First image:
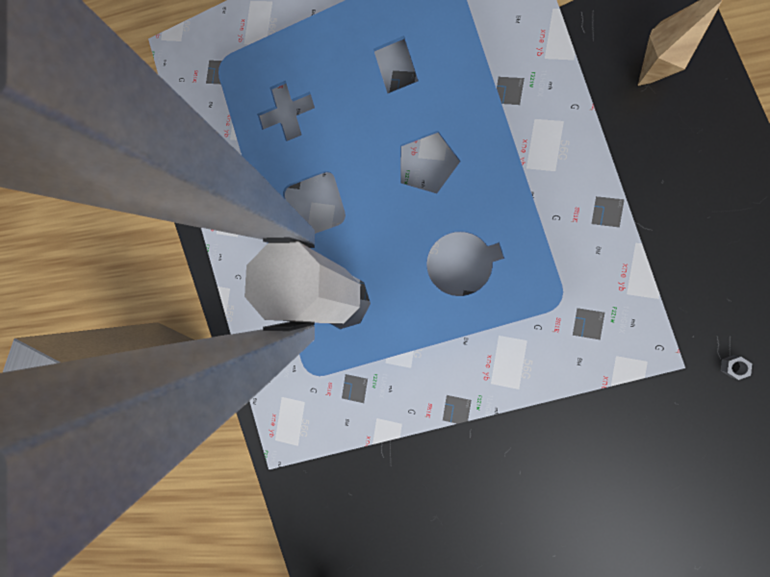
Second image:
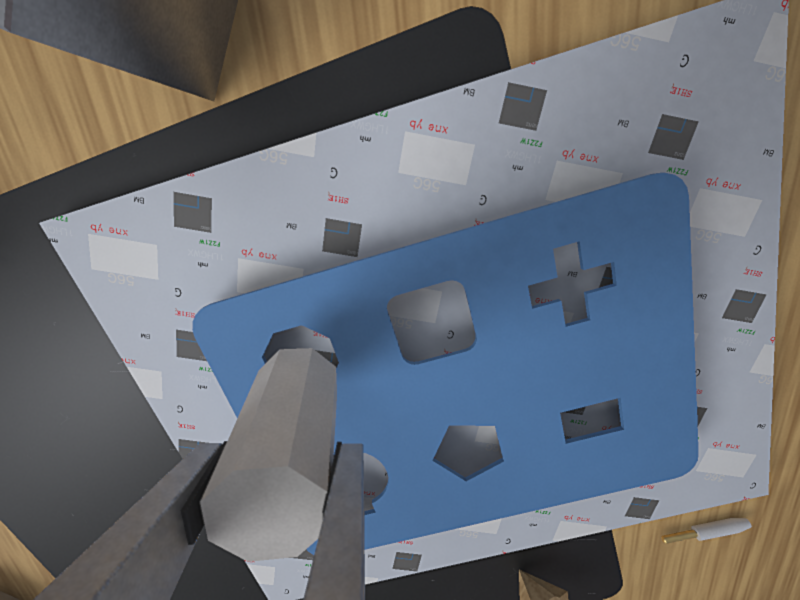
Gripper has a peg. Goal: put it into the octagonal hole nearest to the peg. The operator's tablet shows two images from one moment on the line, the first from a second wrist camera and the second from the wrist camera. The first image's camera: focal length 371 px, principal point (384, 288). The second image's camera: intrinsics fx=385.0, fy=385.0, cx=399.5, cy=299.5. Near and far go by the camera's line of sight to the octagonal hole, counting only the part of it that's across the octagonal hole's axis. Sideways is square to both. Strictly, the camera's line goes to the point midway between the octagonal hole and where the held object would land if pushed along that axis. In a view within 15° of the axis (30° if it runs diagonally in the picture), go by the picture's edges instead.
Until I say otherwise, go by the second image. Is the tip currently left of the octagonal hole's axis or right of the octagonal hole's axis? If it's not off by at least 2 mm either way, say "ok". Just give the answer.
right

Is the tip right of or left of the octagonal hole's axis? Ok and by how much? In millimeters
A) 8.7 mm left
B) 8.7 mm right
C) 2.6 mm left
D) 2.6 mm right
D

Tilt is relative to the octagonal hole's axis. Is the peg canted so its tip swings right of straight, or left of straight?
Left

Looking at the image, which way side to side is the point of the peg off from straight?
Left

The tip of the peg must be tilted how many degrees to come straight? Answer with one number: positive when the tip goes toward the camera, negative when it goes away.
+3°

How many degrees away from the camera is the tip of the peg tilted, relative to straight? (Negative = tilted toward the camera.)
3°

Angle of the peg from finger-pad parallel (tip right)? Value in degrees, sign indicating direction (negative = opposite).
-6
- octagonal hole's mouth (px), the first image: (342, 300)
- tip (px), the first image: (333, 295)
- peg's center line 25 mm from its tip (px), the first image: (313, 290)
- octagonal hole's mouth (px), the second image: (300, 360)
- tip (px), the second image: (298, 382)
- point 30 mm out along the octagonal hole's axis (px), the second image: (278, 407)
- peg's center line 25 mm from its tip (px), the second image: (288, 428)
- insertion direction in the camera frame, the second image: [-0.02, -0.34, 0.94]
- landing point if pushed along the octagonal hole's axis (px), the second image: (308, 360)
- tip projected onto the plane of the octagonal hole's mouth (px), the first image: (342, 295)
